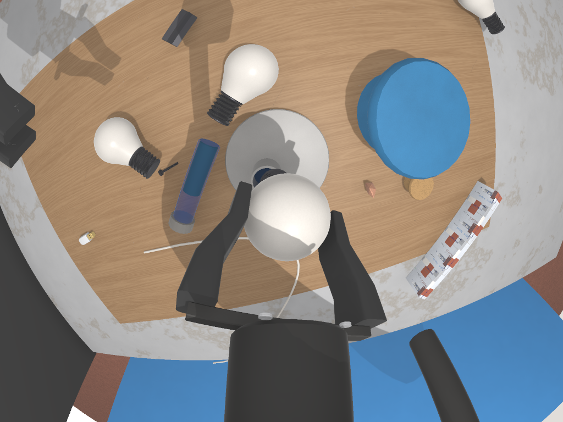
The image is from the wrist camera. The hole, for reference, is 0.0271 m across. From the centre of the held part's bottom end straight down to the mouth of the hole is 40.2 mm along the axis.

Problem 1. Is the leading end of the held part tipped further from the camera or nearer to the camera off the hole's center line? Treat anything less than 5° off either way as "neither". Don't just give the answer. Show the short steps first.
If it were straight, the held part would be seen about 19° from end-on
It's seen about 21° from end-on
Its back end leans 21 - 19 = 2° further from the camera, so its leading end points nearer to the camera
So: neither

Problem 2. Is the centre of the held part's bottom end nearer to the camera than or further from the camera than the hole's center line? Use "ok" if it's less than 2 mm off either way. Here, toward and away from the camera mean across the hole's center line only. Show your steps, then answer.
Leading end at (275, 183), hole at (266, 181)
Gap along the axis ≈ 40.2 mm
Pushed straight in, it lands at (274, 170)
Its miss has a component of 11.4 px nearer to the camera
Scale that way ≈ 1.01 px/mm
Offset = 11.4 / 1.01 = 11.3 mm
So: nearer

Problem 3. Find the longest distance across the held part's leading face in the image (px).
30

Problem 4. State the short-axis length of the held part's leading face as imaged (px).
28

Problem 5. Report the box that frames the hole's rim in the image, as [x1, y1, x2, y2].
[252, 168, 280, 194]

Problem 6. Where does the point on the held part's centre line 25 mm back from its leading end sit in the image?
(279, 196)

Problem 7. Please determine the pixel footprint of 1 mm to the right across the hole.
1.0

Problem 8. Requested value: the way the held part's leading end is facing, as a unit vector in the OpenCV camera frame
[-0.14, -0.44, 0.89]

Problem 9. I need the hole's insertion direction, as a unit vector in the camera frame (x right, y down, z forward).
[-0.05, -0.42, 0.91]

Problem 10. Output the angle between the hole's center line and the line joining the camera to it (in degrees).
18

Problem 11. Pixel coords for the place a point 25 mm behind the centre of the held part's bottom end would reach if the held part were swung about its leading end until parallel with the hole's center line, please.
(276, 195)
